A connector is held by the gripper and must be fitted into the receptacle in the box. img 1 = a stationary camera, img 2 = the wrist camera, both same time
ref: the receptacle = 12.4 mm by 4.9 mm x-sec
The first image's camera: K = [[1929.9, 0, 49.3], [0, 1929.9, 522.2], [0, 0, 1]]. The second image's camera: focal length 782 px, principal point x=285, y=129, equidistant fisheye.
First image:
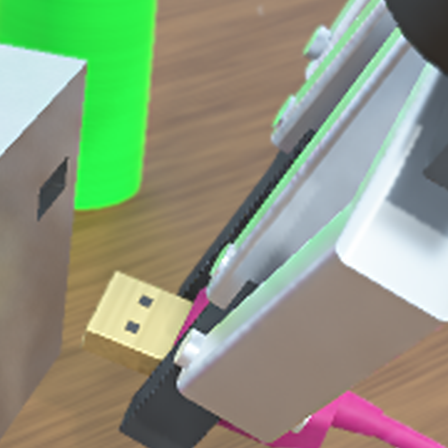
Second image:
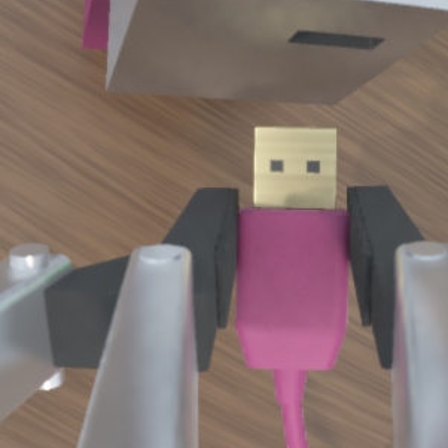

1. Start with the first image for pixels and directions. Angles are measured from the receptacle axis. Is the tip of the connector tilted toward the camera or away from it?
toward
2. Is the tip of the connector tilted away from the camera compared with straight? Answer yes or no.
no
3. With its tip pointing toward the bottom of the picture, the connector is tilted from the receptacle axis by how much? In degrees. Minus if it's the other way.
-10
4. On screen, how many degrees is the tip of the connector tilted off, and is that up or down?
10°, up
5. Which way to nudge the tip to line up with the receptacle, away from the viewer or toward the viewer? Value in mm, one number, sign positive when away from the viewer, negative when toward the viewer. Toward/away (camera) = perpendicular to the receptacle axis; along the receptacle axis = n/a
-7
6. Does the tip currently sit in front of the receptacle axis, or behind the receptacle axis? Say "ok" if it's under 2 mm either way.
behind
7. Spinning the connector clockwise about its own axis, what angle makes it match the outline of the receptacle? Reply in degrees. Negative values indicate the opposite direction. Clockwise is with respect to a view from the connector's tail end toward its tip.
19
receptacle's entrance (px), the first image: x=52, y=188
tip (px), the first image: x=97, y=309
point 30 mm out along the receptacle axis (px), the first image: x=269, y=233
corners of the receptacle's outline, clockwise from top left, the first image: x=68, y=155, x=65, y=188, x=36, y=222, x=39, y=188
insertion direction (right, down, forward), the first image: [-0.95, -0.23, 0.22]
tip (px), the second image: x=295, y=127
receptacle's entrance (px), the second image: x=336, y=40
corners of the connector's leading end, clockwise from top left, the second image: x=254, y=126, x=337, y=128, x=335, y=129, x=256, y=127
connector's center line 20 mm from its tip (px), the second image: x=292, y=262
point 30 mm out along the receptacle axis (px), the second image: x=345, y=269
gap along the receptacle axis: 8 mm
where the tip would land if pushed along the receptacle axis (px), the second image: x=294, y=75
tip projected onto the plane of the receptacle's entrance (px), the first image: x=42, y=297
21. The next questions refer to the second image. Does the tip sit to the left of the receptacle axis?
yes
